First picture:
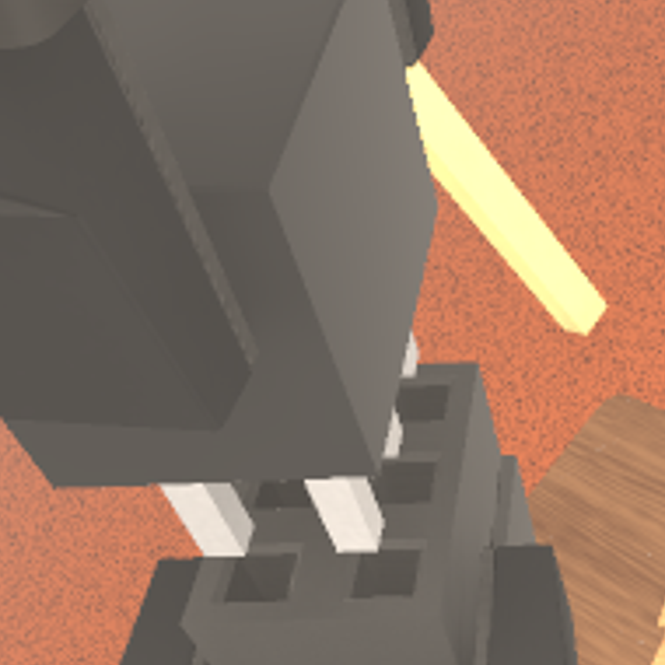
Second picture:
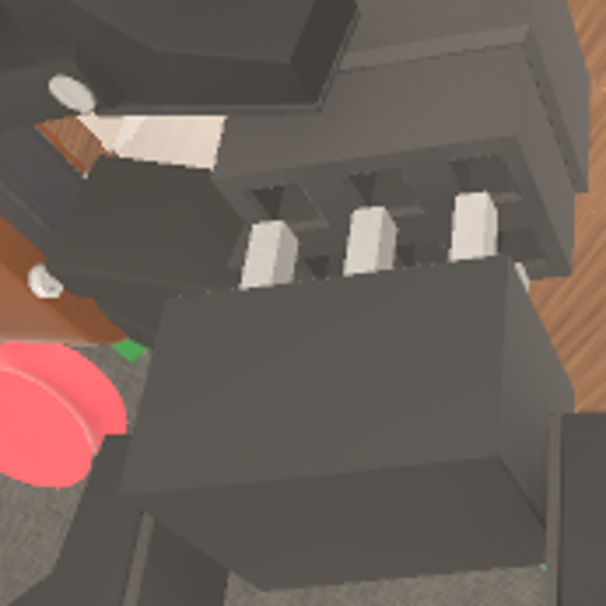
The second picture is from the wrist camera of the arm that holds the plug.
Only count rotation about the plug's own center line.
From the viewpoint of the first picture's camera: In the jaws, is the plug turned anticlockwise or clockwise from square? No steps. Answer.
Anticlockwise
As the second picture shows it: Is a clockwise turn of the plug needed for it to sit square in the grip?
Yes
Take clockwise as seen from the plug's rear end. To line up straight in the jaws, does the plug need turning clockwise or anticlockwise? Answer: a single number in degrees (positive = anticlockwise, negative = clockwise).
-6.9
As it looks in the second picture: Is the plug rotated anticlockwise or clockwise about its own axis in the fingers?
Anticlockwise
